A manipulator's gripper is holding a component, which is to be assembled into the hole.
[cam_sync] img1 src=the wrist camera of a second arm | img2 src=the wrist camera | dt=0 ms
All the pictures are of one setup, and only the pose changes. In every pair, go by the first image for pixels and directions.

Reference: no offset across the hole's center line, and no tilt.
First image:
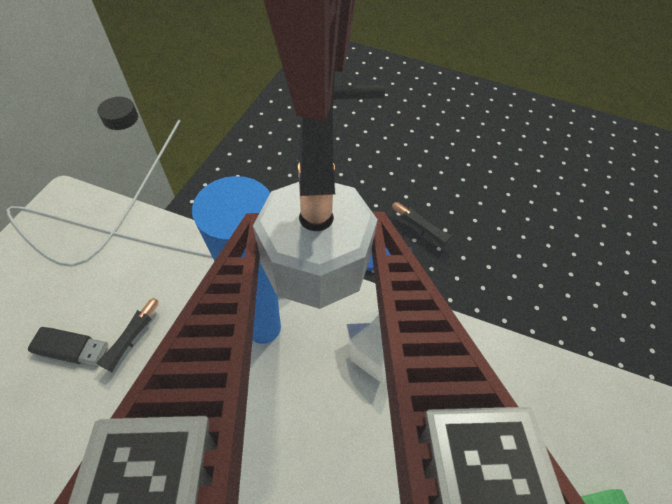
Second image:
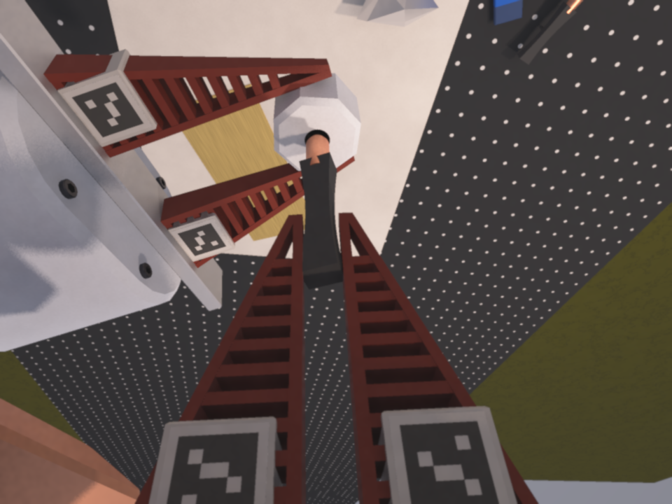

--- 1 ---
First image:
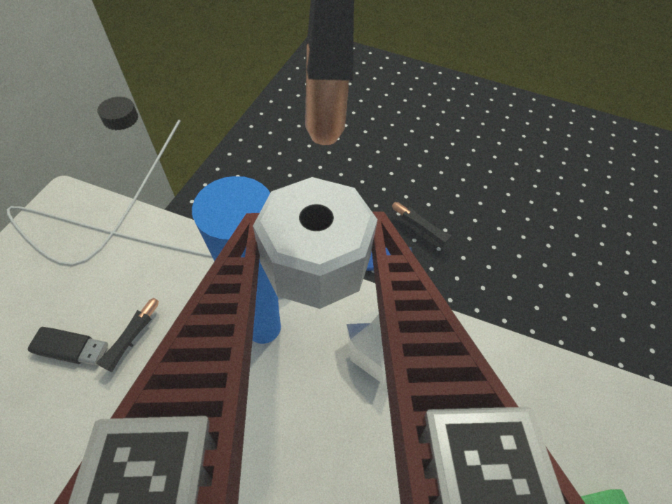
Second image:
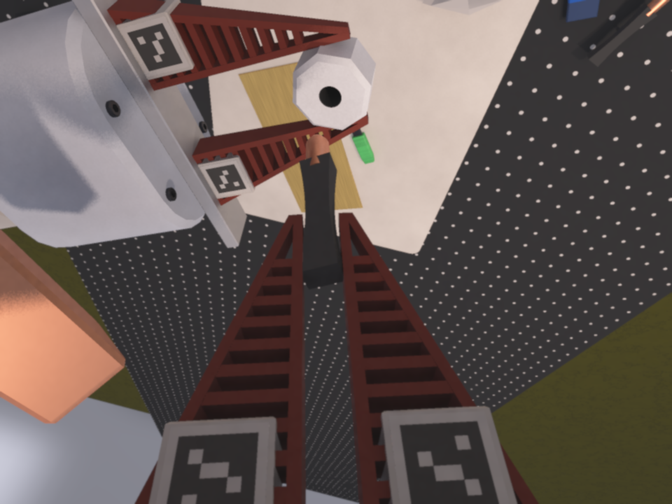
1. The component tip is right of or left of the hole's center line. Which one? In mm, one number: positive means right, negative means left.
1.4

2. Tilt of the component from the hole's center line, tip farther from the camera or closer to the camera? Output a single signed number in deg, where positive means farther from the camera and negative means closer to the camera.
-12.4

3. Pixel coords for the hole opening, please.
[316, 217]

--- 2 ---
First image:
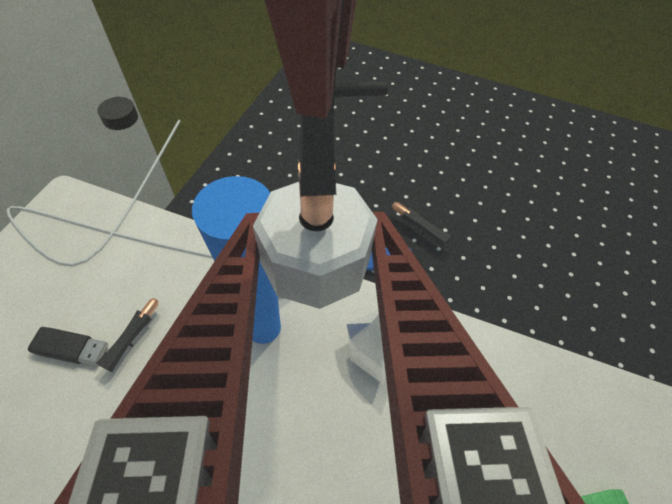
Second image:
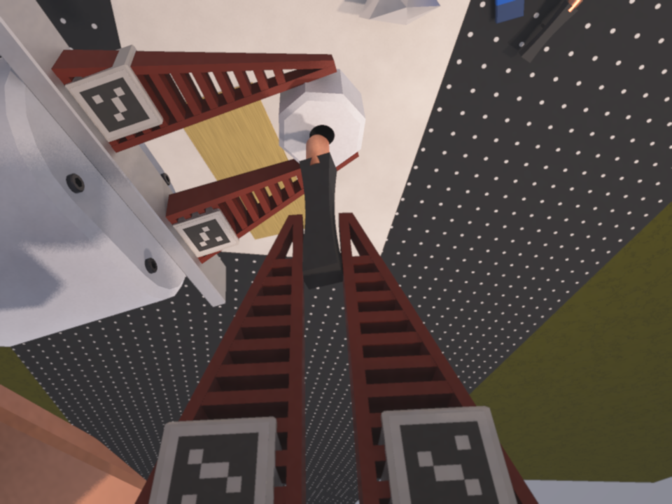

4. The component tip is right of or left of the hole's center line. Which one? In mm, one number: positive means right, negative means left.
0.1

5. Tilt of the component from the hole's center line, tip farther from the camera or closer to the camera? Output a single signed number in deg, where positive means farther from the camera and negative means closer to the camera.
0.0

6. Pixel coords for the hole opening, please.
[316, 217]

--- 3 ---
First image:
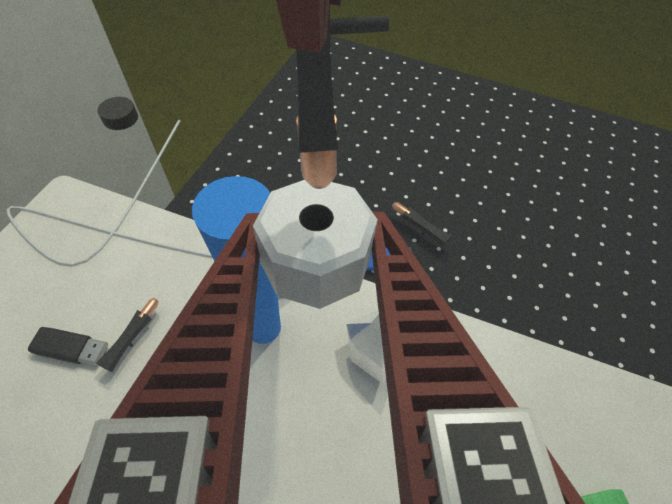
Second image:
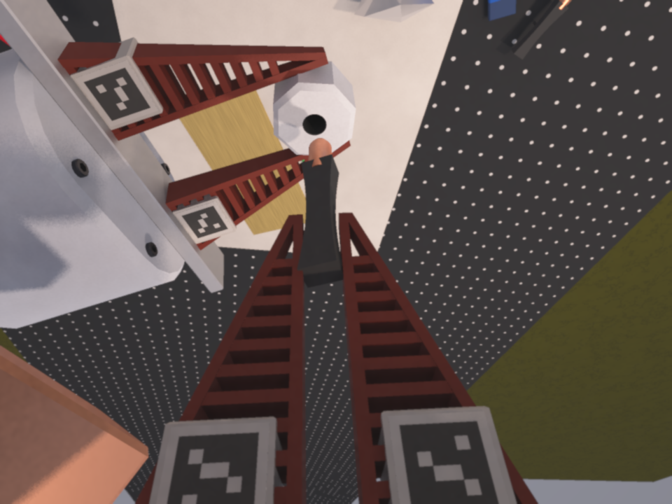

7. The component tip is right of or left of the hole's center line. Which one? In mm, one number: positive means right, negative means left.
0.6

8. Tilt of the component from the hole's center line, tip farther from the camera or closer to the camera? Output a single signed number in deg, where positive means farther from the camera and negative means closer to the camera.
0.6

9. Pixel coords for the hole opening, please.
[316, 217]
